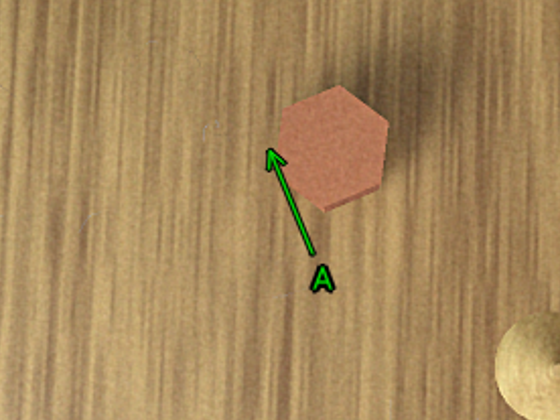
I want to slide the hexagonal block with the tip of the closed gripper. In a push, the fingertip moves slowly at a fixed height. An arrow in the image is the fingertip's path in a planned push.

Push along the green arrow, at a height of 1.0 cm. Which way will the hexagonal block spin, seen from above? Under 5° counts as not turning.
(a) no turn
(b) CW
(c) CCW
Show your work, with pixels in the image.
The push goes from [312, 253] to [270, 151].
In the image, it goes mostly up.
The center of mass is at [331, 150].
The push's line passes left of the center of mass.
Pushing up, left of the center of mass, turns it clockwise.
Answer: b
